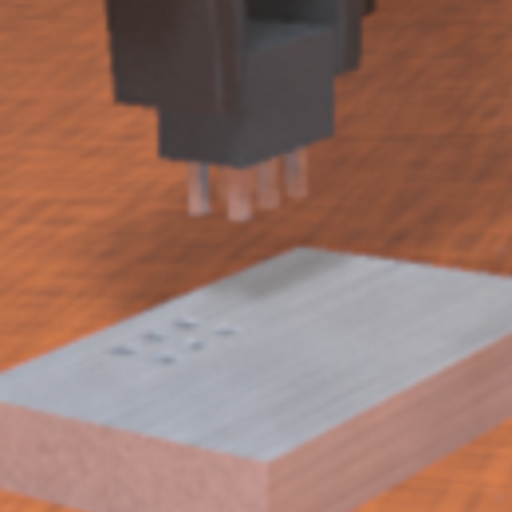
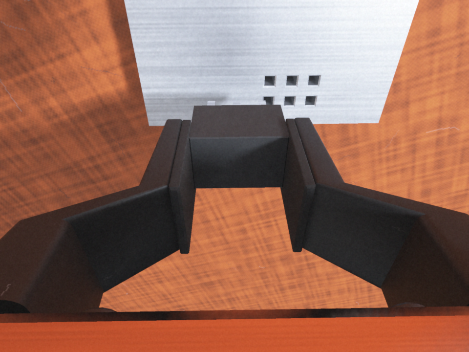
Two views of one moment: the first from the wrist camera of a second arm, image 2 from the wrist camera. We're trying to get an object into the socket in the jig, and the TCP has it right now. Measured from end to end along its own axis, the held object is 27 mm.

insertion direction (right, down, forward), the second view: [-0.01, -0.64, 0.77]
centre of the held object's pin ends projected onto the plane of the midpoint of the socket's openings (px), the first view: (250, 306)
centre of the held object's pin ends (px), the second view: (236, 115)
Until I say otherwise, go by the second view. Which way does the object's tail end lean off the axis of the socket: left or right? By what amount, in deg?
0°
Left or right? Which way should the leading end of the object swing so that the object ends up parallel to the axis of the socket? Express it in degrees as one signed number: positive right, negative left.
0
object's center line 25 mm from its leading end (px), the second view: (238, 160)
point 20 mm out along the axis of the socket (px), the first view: (170, 217)
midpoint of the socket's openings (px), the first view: (175, 340)
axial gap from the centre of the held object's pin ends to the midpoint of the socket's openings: 17.3 mm
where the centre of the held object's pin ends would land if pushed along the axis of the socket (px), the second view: (235, 92)
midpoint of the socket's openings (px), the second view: (290, 91)
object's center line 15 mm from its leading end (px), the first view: (246, 111)
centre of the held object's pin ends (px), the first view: (248, 204)
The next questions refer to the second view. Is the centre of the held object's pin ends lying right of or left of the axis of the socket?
left
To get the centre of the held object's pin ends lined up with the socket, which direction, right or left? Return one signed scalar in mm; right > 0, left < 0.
19.9
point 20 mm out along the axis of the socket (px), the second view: (300, 118)
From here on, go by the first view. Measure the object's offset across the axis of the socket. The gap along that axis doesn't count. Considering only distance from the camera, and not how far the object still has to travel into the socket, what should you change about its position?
Move it closer to the camera
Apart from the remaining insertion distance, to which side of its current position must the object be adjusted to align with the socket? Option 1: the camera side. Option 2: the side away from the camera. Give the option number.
1
